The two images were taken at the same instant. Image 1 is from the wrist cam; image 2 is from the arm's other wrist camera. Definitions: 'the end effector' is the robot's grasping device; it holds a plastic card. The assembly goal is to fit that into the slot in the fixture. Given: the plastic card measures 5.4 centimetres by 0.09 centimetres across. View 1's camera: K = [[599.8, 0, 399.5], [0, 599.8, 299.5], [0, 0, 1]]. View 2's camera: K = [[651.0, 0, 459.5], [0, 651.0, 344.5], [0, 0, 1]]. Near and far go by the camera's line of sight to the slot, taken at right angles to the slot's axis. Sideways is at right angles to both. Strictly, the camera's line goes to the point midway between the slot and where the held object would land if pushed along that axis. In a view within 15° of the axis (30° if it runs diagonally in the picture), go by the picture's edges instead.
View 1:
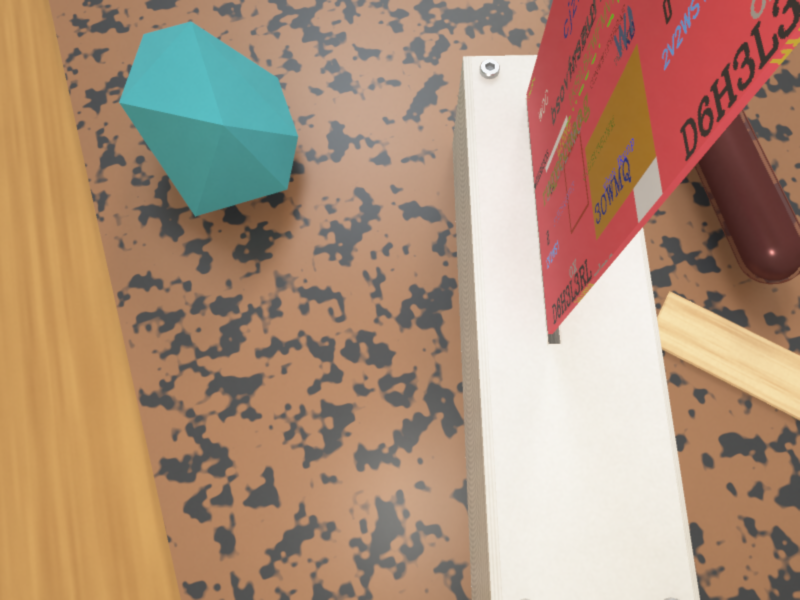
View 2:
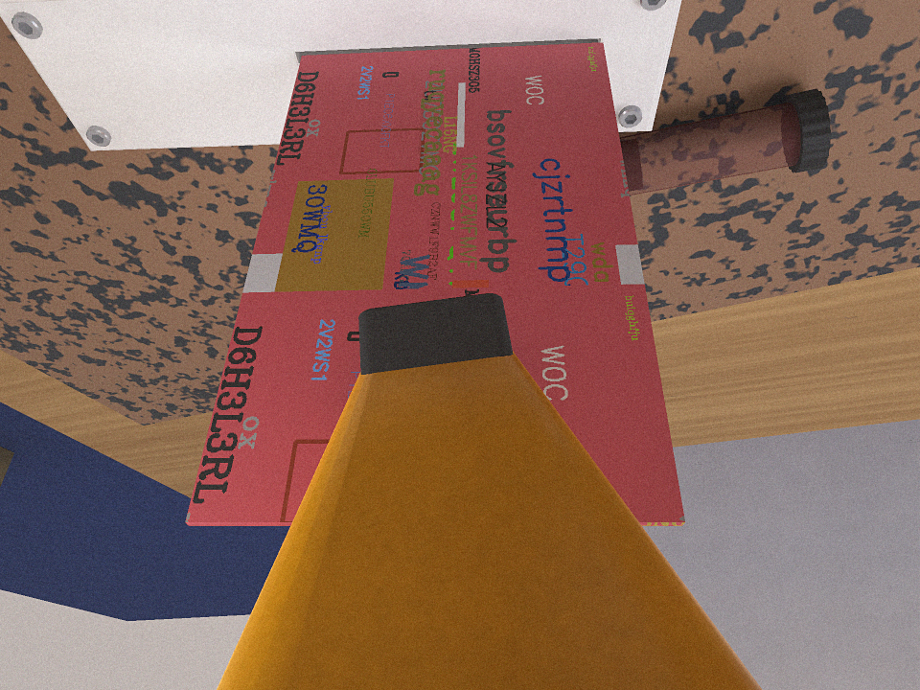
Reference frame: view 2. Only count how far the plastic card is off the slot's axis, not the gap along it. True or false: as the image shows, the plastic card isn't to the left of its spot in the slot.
True
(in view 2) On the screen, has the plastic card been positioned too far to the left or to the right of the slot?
It has been positioned too far to the right.
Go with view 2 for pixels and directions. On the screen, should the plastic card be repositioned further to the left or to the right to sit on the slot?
It should be repositioned further to the left.
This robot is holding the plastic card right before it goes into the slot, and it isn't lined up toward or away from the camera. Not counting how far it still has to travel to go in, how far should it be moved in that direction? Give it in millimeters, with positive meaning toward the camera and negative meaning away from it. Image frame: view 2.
-1.1 mm
